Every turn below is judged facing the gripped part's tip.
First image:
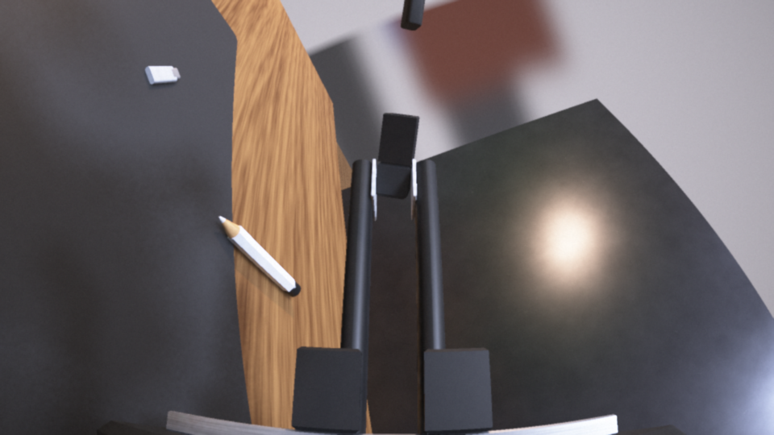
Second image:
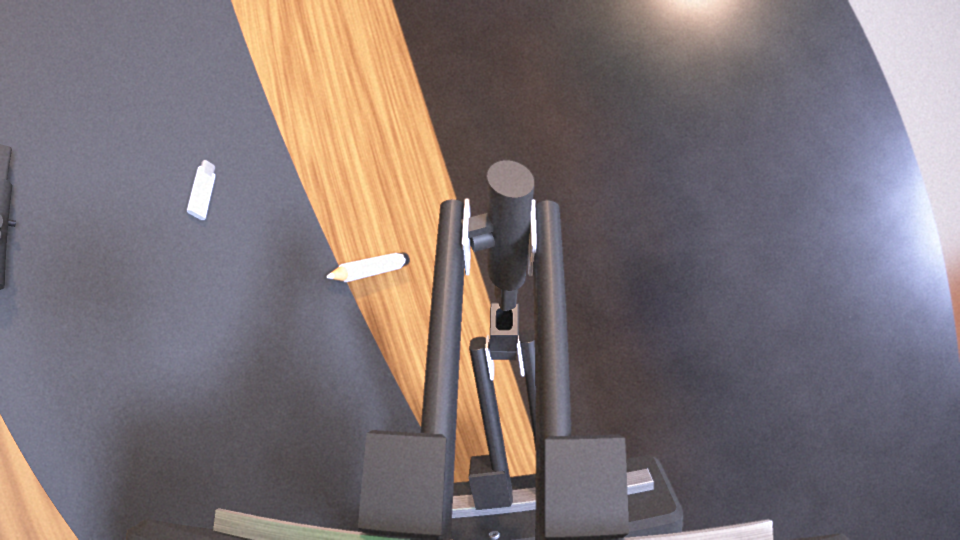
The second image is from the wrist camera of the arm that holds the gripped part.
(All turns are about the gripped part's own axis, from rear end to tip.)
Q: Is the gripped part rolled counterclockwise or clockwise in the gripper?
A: Clockwise

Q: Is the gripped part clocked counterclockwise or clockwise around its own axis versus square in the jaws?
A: Clockwise
